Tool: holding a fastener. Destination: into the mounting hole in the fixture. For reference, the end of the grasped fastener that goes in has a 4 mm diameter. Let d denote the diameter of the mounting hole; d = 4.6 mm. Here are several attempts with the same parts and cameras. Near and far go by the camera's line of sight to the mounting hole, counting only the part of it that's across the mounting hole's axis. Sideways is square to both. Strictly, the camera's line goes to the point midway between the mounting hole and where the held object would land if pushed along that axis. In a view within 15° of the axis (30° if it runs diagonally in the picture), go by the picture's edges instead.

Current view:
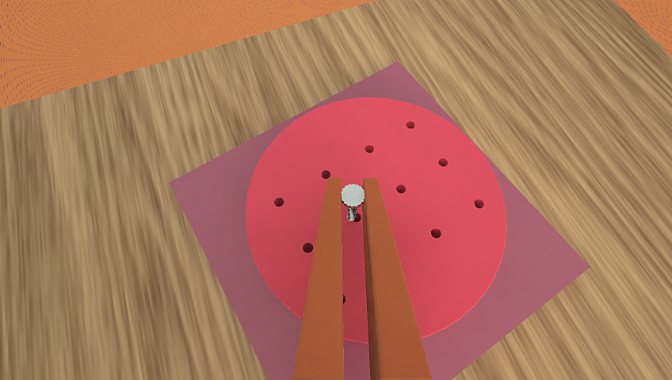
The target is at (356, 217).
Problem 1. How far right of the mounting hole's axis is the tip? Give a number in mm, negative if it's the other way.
-2.2
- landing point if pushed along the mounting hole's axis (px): (351, 217)

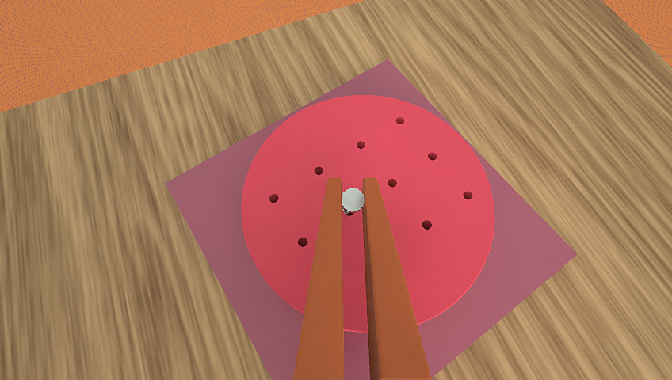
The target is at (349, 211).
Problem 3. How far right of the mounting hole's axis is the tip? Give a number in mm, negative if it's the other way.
-1.2
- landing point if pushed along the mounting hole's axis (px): (346, 211)

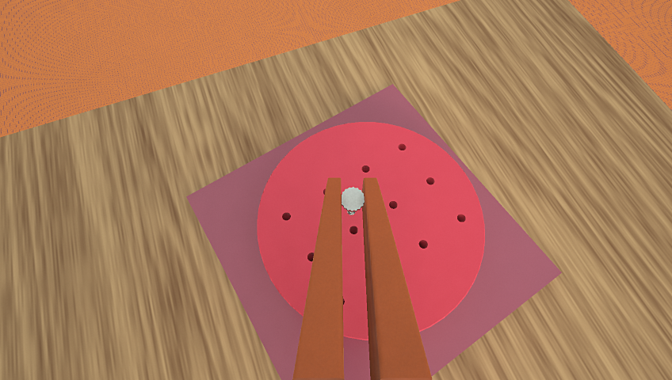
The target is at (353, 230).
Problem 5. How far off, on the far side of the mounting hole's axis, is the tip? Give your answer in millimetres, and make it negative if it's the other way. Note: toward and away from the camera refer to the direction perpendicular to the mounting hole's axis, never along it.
2.0
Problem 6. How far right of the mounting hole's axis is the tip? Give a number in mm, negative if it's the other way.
-2.6
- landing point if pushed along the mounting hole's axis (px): (349, 225)

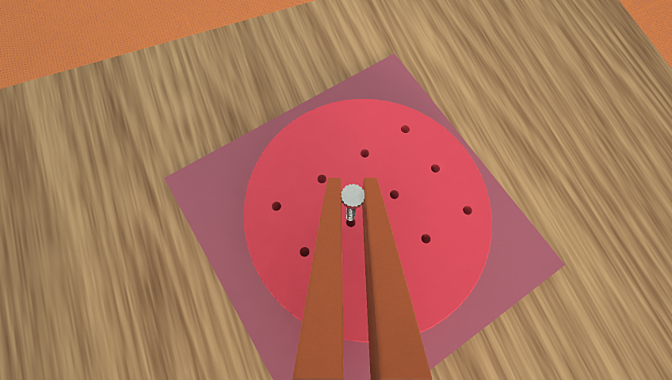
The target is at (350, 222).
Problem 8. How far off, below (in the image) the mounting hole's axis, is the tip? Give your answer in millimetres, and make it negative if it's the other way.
-1.0
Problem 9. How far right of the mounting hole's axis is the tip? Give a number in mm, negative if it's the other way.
-0.8
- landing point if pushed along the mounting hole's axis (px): (349, 220)

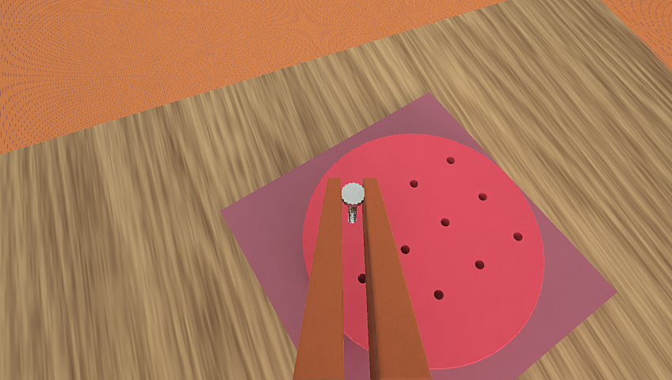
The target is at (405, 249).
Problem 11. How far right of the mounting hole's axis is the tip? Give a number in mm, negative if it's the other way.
-28.8
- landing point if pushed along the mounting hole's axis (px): (350, 231)

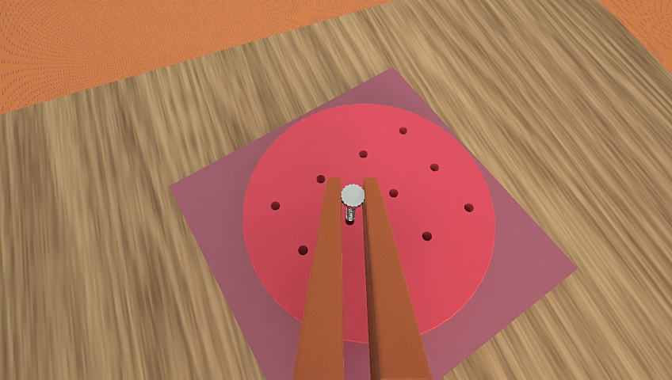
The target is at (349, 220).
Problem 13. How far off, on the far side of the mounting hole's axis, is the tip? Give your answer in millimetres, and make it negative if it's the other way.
0.0
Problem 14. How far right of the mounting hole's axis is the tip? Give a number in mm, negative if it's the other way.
0.0
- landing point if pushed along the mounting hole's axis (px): (349, 220)

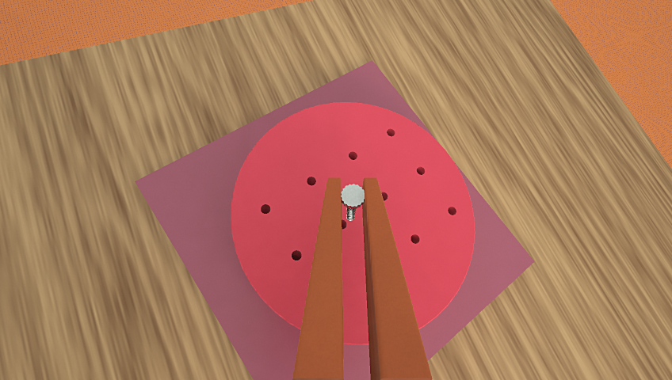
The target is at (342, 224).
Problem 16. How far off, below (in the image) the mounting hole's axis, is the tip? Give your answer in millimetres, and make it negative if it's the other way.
-2.0
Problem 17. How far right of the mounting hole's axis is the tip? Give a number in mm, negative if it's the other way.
2.5
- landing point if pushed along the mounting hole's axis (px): (347, 220)

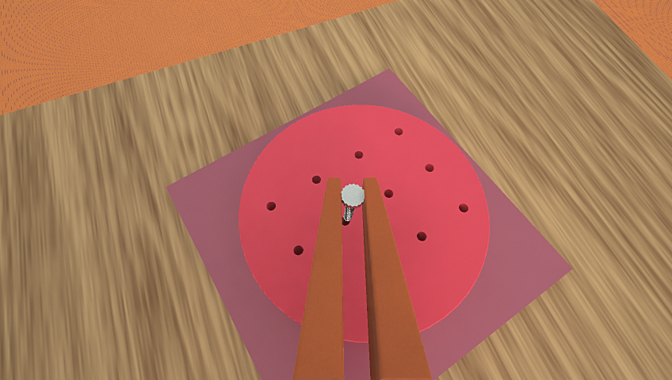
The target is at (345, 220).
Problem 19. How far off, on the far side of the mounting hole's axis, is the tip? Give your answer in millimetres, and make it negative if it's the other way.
-0.3
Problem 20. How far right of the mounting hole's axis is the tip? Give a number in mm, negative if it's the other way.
1.1
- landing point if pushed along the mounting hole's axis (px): (347, 221)
